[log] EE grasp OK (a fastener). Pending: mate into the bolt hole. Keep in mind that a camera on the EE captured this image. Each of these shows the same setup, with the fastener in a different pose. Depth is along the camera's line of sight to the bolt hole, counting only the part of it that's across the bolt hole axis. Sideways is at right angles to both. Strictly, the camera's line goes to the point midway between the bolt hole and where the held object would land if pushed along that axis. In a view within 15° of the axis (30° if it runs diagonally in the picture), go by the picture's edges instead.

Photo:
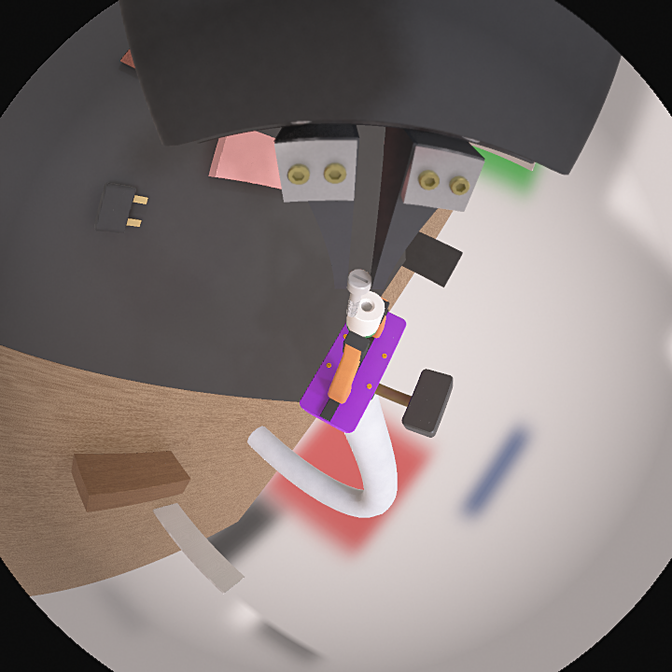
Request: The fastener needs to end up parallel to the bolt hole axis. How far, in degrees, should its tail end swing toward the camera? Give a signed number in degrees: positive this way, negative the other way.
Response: -1
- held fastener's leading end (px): x=351, y=312
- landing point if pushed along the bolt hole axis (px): x=351, y=314
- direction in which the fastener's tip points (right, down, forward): [-0.06, 0.38, 0.92]

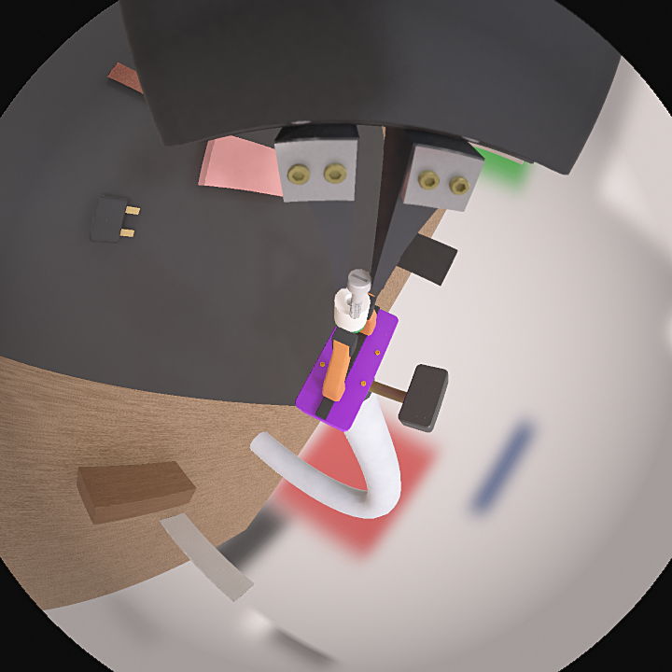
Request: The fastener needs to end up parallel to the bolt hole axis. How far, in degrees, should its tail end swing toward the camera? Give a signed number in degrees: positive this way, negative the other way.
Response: 0
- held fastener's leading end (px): x=354, y=315
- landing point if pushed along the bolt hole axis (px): x=354, y=317
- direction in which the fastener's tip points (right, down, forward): [0.00, 0.42, 0.91]

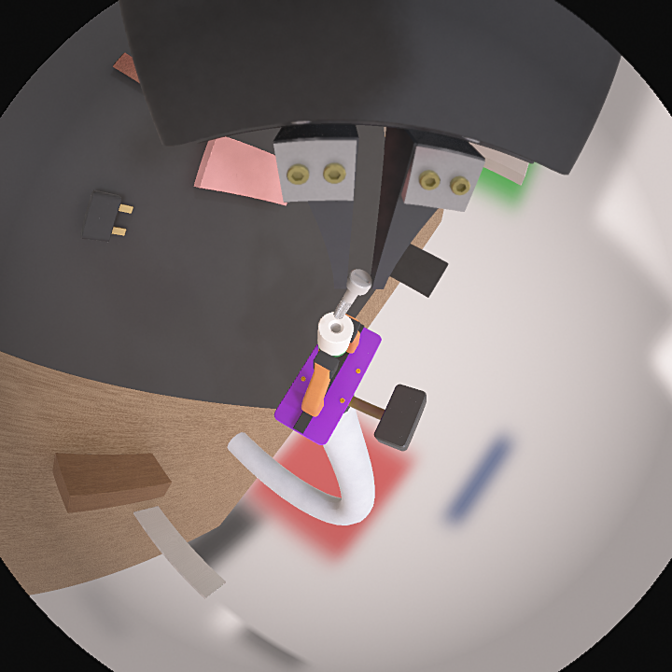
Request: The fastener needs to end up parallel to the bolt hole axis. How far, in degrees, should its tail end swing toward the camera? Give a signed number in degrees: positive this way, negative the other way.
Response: 3
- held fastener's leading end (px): x=338, y=315
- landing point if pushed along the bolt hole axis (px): x=336, y=326
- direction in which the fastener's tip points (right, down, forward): [-0.31, 0.43, 0.85]

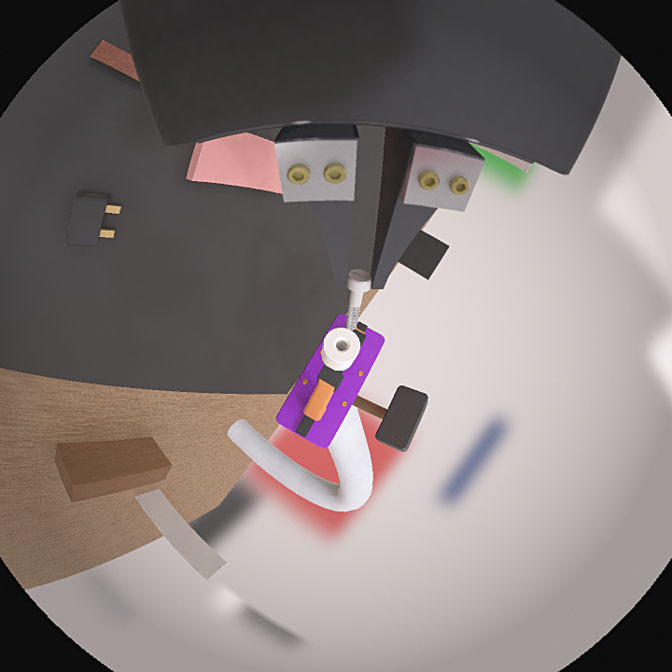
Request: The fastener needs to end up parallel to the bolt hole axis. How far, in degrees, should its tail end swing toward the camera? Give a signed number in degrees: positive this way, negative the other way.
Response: 19
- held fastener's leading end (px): x=351, y=326
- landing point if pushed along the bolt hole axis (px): x=348, y=333
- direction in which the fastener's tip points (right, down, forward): [-0.08, 0.65, 0.75]

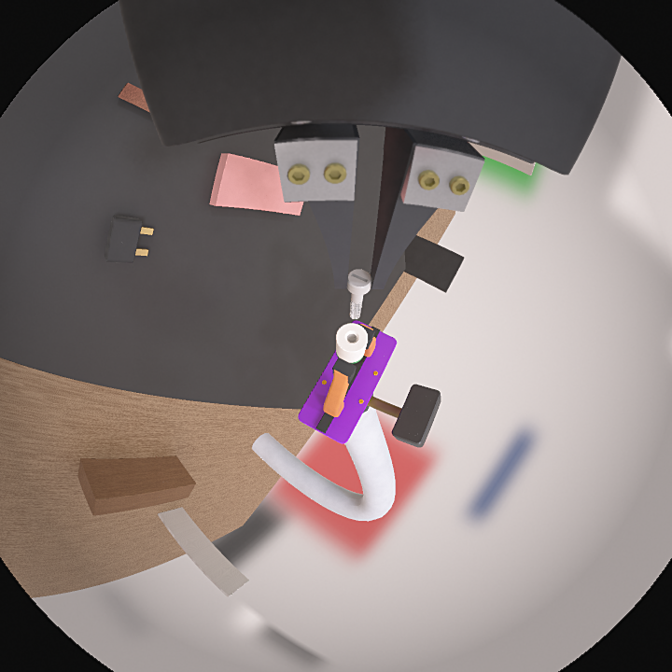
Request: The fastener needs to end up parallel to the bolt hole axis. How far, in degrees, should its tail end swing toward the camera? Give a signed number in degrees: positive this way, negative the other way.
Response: 0
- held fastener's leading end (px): x=354, y=315
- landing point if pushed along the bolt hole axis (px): x=351, y=337
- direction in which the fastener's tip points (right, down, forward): [0.00, 0.42, 0.91]

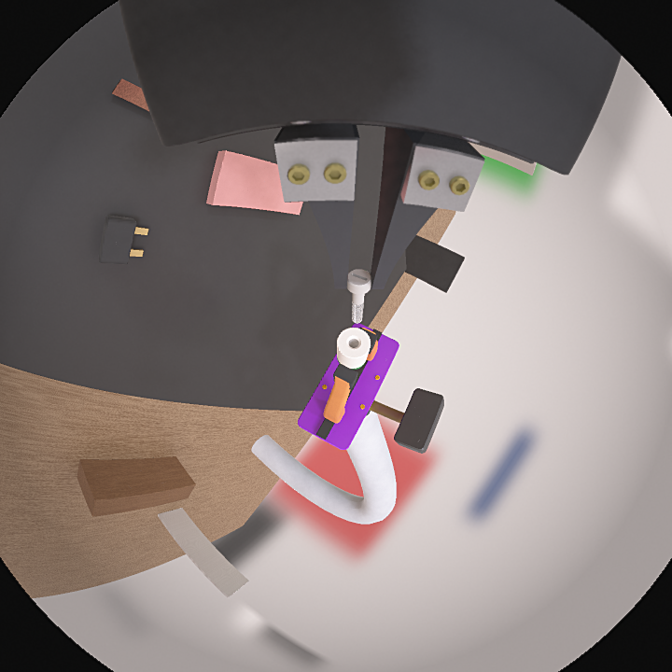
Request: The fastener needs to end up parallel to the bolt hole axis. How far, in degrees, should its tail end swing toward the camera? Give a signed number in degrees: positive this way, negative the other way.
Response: 5
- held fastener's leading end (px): x=356, y=319
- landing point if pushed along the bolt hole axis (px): x=354, y=336
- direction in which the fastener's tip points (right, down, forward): [0.04, 0.51, 0.86]

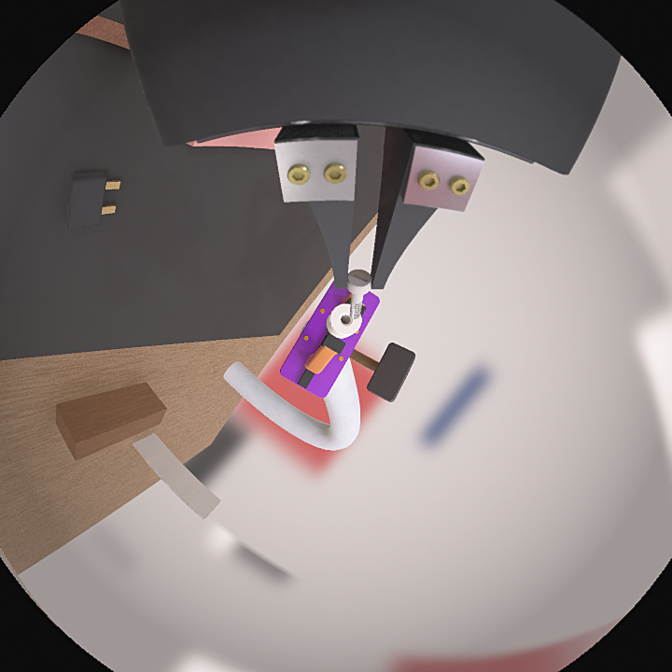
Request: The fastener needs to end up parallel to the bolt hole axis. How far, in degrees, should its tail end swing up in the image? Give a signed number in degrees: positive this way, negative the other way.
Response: -19
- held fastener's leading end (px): x=354, y=315
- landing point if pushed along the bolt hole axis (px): x=346, y=322
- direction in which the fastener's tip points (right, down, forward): [0.00, 0.42, 0.91]

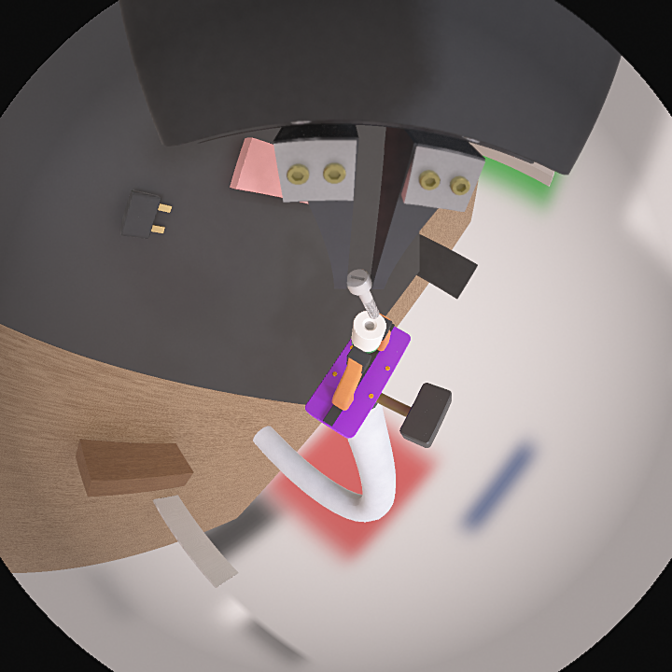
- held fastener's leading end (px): x=374, y=314
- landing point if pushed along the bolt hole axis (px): x=369, y=332
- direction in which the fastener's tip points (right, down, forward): [0.36, 0.42, 0.83]
